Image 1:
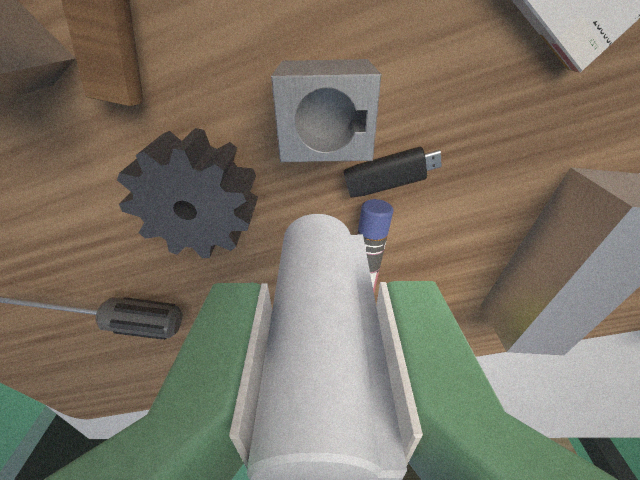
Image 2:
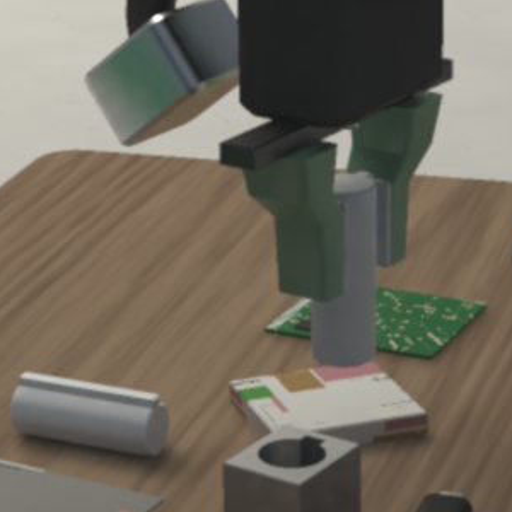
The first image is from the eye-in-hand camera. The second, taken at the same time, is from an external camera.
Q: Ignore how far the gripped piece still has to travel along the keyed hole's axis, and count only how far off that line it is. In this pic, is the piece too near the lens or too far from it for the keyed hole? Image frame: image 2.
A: Too near

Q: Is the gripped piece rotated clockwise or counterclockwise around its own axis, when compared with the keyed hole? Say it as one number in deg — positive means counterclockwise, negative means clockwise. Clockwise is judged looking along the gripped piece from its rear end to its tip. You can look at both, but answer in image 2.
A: 0.0

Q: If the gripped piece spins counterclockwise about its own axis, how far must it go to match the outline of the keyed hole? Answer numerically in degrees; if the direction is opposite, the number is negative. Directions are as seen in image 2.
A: 0.0

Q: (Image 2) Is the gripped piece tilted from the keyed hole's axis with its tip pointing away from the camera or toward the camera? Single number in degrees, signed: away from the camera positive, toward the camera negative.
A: 0.0

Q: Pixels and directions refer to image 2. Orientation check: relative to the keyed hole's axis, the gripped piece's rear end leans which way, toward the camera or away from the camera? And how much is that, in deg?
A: 0.0 degrees

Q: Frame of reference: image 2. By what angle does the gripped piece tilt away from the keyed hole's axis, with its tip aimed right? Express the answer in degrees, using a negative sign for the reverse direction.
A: 0.0

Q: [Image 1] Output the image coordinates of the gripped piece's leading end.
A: (317, 240)

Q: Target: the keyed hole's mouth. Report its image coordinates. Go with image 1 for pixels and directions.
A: (326, 122)

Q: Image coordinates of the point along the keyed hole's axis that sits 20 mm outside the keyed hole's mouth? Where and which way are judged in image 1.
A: (327, 146)

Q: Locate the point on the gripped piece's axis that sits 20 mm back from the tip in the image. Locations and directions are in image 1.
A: (316, 302)

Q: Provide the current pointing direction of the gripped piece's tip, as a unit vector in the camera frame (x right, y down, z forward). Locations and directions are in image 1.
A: [0.00, -0.62, 0.79]

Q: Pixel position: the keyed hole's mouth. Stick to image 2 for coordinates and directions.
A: (292, 453)

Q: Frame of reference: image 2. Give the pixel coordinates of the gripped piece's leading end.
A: (343, 355)

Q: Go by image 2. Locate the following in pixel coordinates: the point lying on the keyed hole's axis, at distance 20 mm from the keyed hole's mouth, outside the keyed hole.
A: (291, 387)

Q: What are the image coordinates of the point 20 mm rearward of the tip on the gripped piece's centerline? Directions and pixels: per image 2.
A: (343, 286)

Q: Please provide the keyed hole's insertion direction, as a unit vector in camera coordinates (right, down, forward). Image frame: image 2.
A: [0.04, 0.93, 0.36]

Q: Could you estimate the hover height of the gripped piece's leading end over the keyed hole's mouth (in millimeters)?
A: 34.9 mm

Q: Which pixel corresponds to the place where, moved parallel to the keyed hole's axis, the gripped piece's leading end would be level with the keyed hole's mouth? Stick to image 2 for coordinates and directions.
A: (343, 473)

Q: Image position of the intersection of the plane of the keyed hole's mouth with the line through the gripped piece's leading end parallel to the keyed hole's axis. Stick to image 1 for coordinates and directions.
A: (318, 178)
